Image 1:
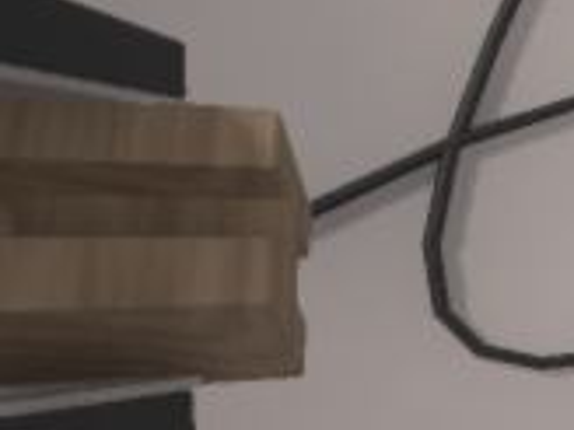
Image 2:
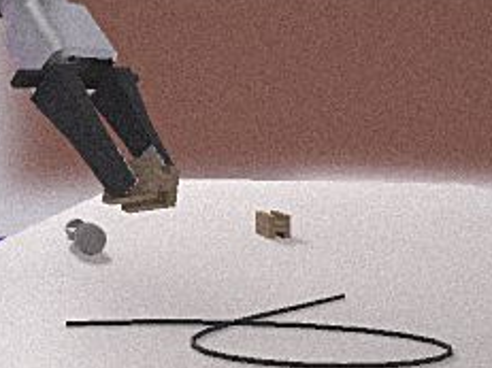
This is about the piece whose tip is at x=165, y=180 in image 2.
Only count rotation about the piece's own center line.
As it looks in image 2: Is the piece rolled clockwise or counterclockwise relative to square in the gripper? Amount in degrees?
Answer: Clockwise, 24°
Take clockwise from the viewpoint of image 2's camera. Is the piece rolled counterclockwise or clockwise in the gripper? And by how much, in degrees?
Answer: Clockwise, 24°
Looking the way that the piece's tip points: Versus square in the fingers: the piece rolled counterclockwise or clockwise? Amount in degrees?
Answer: Counterclockwise, 24°
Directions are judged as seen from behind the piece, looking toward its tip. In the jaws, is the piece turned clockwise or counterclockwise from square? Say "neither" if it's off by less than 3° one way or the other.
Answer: Counterclockwise
